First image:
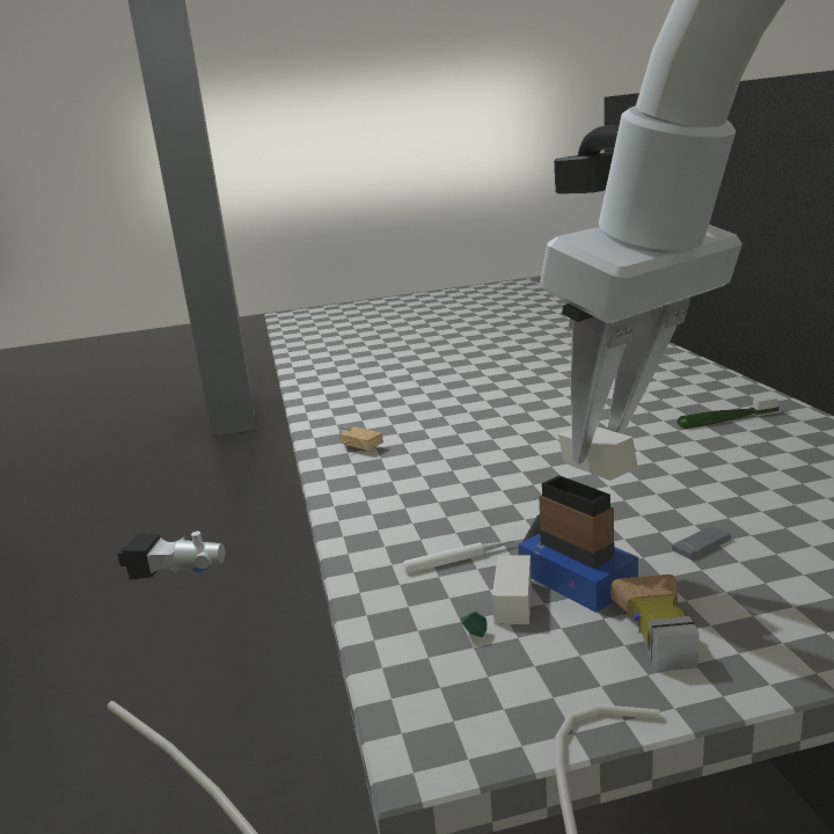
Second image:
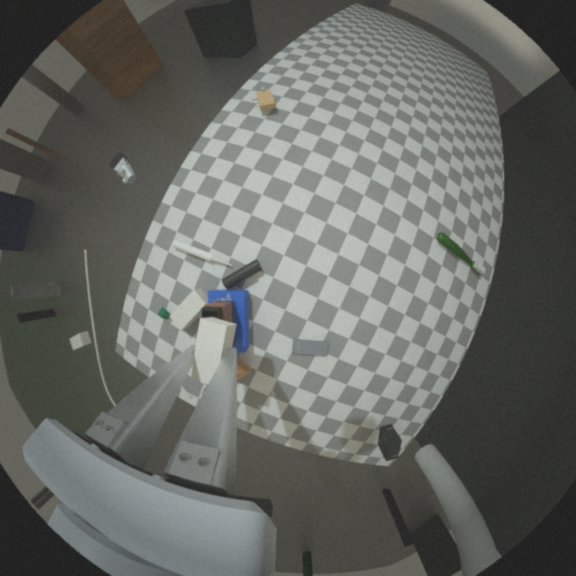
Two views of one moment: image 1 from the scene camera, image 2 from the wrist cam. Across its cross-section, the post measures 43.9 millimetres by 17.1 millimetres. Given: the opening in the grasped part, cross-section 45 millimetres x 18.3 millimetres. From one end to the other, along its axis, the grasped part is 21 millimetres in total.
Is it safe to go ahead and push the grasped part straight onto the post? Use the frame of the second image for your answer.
No. Swing the grasped part's back end 4° right and 8° down in the image, pivoting on its leading end. Roll it 12° counterclockwise, as seen from its back end. Move the grasped part 12 mm left and 10 mm up in the image. Then push it straight on.
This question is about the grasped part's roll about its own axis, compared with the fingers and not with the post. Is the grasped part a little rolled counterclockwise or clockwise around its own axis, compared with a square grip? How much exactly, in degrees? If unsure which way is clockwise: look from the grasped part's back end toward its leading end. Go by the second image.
Clockwise, 12°
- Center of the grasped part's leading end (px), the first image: (599, 465)
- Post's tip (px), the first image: (575, 488)
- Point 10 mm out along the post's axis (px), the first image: (574, 474)
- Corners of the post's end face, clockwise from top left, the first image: (541, 483), (559, 475), (610, 494), (592, 503)
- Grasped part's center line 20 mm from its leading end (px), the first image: (594, 437)
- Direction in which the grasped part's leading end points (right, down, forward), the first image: [0.23, 0.93, 0.28]
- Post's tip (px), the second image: (210, 332)
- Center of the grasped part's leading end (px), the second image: (219, 348)
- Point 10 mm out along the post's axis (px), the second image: (206, 334)
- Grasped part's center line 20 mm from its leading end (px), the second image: (208, 353)
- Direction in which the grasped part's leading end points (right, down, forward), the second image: [0.08, 0.10, 0.99]
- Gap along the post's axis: 15 mm
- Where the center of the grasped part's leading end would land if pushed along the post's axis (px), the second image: (224, 343)
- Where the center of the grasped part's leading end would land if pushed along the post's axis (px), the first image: (599, 486)
